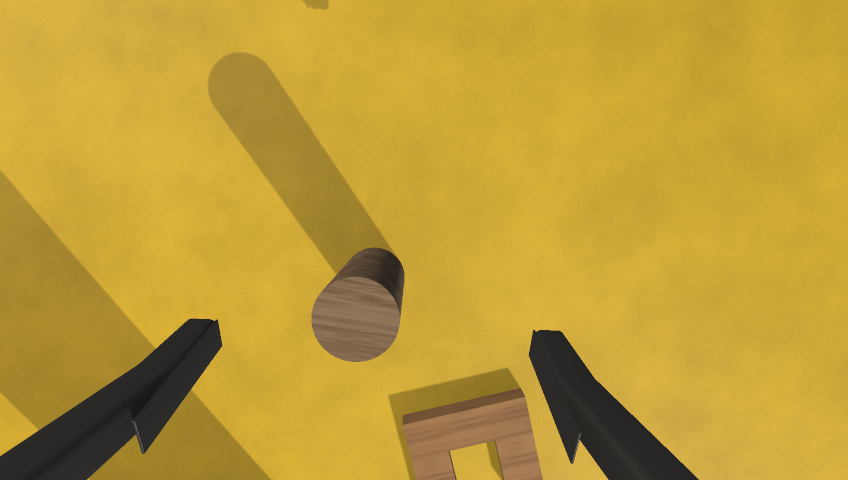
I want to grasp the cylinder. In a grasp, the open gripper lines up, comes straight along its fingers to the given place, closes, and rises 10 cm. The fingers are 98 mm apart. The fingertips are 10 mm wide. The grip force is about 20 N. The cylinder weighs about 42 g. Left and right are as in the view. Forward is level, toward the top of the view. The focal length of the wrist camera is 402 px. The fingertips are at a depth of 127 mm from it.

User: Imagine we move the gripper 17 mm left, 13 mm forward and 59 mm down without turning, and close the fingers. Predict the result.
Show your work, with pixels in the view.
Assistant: Open fingertips: (243, 258) and (459, 266)
Their height above the table: 46 mm
Way in: clear.
The fingers overlap it by 32 mm from their tips.
Width at the pads: 32 mm
Once gripped, the pads press on it about 20° from head-on.
Weight: about 42 g
Center of mass: (367, 294)
The pads can hold that.
Answer: It's held firmly, and lifts cleanly.

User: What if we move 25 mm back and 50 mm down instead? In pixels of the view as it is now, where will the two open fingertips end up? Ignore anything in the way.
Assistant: (277, 345) and (497, 352)

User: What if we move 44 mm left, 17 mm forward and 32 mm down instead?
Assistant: (141, 261) and (397, 271)

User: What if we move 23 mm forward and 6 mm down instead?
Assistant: (224, 258) and (528, 269)

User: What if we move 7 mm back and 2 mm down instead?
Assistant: (224, 353) and (528, 362)
